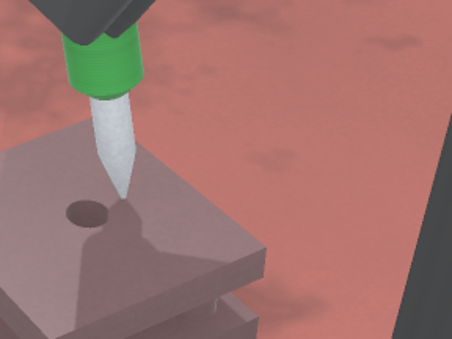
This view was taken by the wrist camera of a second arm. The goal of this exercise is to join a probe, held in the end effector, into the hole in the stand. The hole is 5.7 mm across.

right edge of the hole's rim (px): (109, 215)
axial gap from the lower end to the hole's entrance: 0.2 mm
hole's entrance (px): (87, 213)
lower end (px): (123, 197)
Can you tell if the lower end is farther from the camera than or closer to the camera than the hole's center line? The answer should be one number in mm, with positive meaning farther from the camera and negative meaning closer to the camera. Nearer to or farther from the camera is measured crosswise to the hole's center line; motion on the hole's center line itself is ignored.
3.7
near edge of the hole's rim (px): (86, 227)
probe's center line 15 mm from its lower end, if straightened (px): (127, 105)
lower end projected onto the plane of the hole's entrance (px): (123, 198)
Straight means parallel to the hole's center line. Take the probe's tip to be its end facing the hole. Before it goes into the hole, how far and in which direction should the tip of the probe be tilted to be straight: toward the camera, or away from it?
3° away from the camera
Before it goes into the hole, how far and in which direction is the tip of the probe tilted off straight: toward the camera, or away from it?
3° toward the camera
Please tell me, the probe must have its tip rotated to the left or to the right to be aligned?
To the left.
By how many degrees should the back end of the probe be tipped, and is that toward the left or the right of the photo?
9°, toward the right.
